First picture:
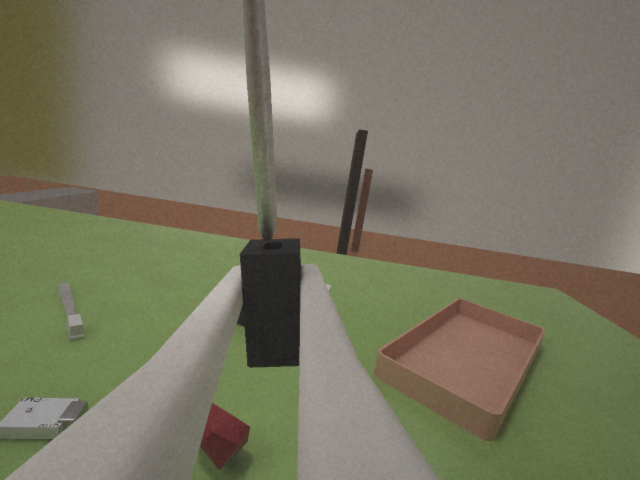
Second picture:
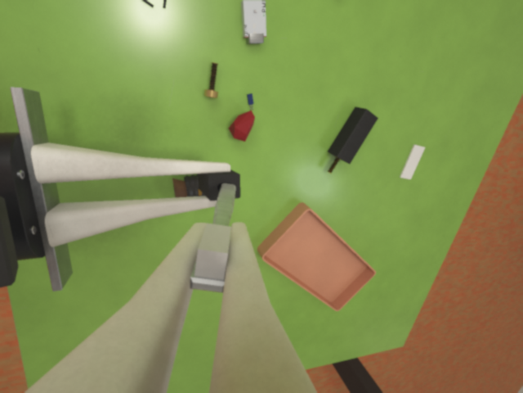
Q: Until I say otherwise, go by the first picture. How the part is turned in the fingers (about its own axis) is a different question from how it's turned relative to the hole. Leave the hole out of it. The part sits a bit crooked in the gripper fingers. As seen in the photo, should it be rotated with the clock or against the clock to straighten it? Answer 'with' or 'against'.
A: against
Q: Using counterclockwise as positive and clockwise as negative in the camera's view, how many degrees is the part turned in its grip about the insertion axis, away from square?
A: -10°
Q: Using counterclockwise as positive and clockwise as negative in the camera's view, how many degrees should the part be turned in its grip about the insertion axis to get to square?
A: +10°
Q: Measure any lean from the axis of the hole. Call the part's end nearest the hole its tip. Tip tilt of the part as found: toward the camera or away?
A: As found, the tip is tilted 20° away from the camera.
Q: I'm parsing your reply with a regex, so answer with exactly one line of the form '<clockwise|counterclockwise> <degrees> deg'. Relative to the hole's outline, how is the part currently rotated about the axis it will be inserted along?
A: clockwise 10 deg
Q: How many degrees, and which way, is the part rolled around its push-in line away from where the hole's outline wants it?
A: 10° clockwise.
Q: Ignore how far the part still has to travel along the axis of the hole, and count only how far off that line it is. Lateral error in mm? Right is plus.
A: -1 mm
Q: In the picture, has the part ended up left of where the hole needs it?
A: Yes
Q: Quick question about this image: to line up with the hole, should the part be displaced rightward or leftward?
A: It should be displaced rightward.
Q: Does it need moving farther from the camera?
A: No.
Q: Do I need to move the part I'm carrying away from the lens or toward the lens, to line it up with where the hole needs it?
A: I need to move it toward the lens.
